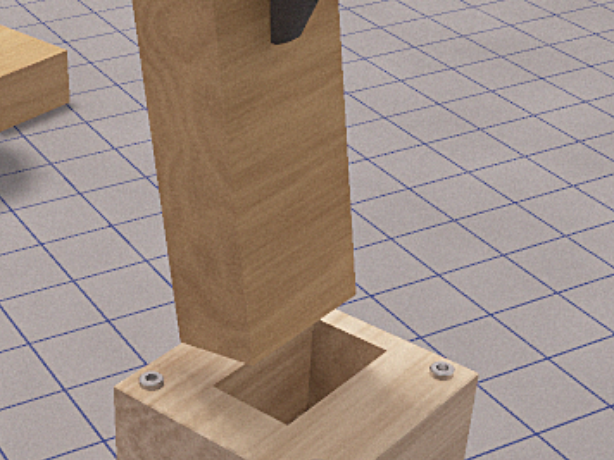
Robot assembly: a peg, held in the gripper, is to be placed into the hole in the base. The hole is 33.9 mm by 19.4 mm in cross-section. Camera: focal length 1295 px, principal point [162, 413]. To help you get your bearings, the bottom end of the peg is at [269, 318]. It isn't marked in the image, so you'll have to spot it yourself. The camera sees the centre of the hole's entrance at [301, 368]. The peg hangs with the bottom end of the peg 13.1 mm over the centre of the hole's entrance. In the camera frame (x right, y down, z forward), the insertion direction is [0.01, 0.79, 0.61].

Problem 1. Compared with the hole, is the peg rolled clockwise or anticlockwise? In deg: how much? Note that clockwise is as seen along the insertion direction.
0°
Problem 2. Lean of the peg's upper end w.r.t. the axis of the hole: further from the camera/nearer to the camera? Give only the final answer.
further
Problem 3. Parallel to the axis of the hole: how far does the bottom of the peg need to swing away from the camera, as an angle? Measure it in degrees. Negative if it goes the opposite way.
6
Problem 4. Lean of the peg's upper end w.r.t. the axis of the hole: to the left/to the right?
left
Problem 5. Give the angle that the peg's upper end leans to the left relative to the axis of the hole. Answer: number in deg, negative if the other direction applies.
8
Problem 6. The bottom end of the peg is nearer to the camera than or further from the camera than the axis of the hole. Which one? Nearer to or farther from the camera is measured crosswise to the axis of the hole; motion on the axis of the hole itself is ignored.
nearer
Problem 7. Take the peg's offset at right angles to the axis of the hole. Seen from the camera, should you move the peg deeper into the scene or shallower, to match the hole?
Deeper
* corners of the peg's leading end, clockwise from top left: [180, 342], [284, 275], [356, 294], [252, 365]
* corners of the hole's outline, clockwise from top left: [212, 386], [313, 316], [387, 350], [287, 425]
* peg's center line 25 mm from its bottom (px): [257, 201]
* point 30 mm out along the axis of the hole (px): [309, 241]
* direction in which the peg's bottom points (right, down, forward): [0.13, 0.85, 0.52]
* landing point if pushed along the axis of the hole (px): [266, 371]
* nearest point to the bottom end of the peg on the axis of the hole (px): [304, 315]
